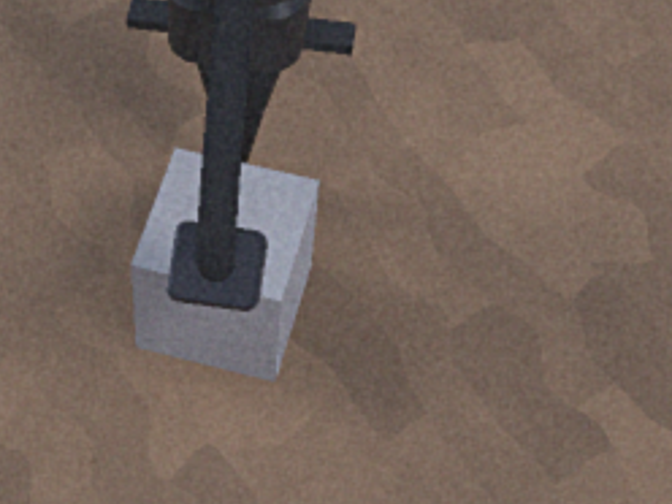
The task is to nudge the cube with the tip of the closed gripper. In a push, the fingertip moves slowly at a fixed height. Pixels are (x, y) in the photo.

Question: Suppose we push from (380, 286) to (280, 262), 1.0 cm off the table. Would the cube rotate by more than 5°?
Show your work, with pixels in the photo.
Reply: In the photo, it goes mostly left.
The center of mass is at (225, 266). Projected to the push's height, it's at (225, 293).
The push's line passes above the center of mass.
Pushing left, above the center of mass, turns it counterclockwise.
Answer: Yes
